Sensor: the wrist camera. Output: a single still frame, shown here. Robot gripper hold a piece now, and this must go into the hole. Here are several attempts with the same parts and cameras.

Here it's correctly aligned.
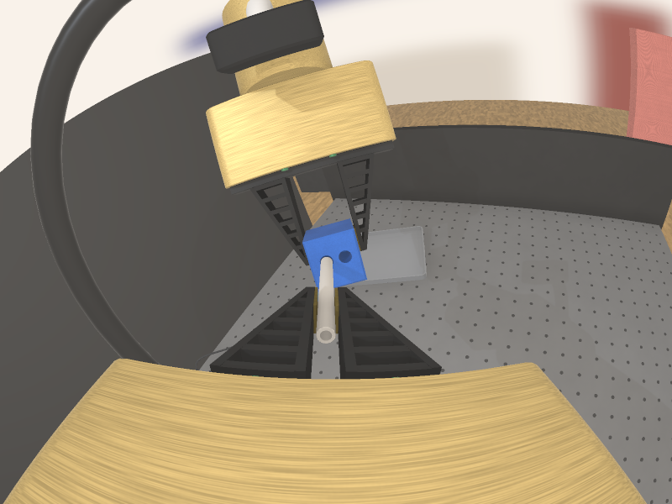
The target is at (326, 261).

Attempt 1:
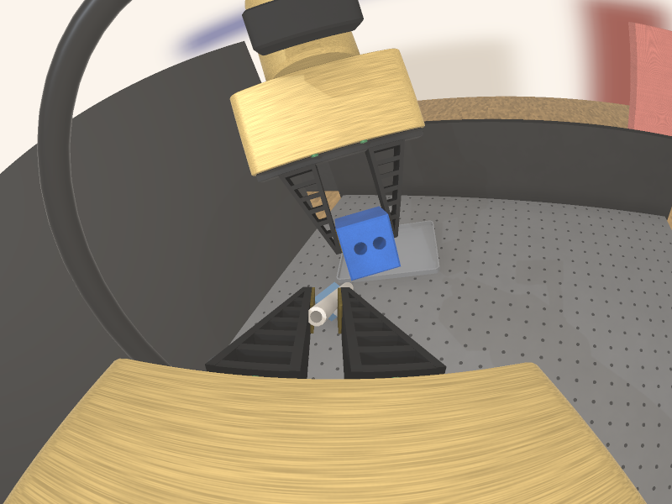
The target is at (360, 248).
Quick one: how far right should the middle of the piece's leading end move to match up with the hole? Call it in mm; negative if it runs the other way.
14
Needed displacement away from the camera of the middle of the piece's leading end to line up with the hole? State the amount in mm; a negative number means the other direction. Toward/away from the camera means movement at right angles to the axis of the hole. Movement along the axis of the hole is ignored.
-23
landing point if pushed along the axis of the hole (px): (347, 286)

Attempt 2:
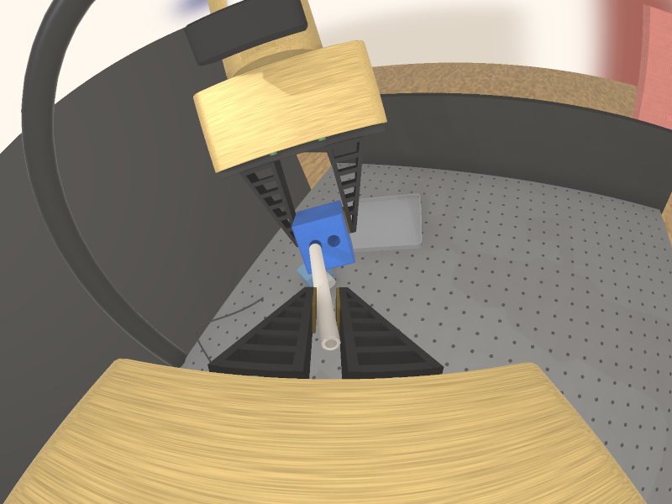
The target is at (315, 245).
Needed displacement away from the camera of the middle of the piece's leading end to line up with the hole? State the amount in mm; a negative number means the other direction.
2
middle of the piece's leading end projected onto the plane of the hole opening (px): (315, 243)

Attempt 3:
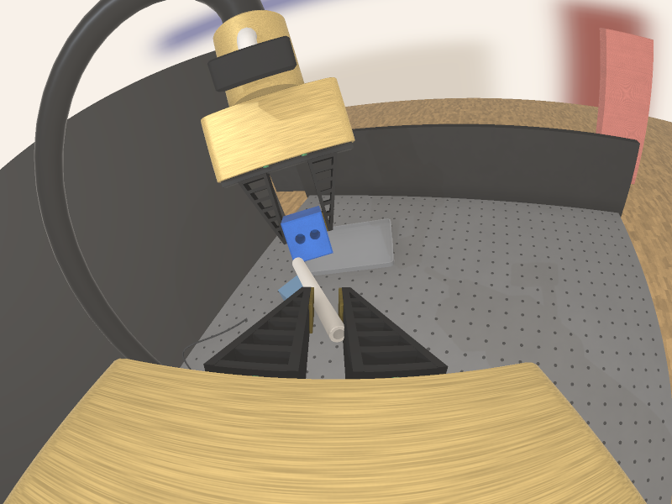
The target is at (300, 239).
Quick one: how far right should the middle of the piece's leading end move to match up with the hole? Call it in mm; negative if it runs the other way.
1
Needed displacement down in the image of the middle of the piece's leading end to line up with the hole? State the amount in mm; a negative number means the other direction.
-1
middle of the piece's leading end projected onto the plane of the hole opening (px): (298, 240)

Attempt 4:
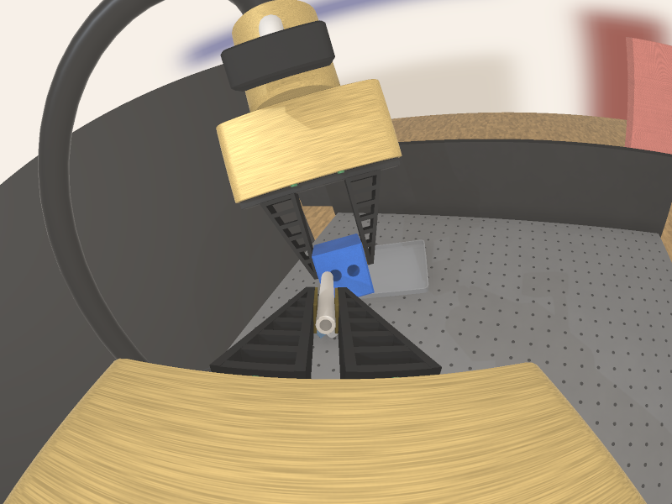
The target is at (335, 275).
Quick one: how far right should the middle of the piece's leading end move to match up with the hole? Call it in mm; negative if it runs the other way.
5
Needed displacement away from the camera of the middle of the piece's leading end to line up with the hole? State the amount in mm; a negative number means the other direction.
1
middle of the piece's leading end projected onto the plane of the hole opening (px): (327, 275)
